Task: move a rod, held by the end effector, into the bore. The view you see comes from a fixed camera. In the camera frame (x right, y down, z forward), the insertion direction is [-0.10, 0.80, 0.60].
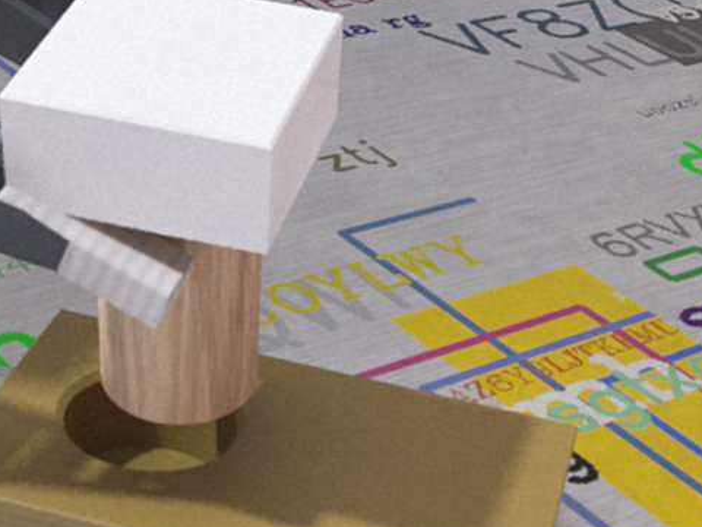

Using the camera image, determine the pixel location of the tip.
x=179, y=373
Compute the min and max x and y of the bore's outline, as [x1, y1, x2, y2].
[63, 367, 238, 466]
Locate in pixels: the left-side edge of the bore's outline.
x=63, y=409
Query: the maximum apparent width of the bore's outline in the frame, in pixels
175
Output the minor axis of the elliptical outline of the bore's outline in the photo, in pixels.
97
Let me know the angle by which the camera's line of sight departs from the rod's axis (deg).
51
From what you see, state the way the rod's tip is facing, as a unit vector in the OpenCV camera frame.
[-0.05, 0.72, 0.69]
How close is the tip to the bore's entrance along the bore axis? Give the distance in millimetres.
10.7 mm
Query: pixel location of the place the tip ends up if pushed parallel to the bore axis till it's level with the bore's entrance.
x=175, y=429
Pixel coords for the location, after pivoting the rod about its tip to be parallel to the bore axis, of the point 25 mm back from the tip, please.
x=189, y=229
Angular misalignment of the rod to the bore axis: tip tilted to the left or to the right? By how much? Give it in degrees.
3 degrees right
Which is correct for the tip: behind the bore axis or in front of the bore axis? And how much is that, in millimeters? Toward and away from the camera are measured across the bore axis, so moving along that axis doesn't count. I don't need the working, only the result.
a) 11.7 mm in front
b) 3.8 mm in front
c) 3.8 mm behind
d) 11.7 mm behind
b
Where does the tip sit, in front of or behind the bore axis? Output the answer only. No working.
In front
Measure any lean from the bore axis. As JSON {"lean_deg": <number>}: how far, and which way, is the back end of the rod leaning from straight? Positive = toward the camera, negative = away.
{"lean_deg": 7}
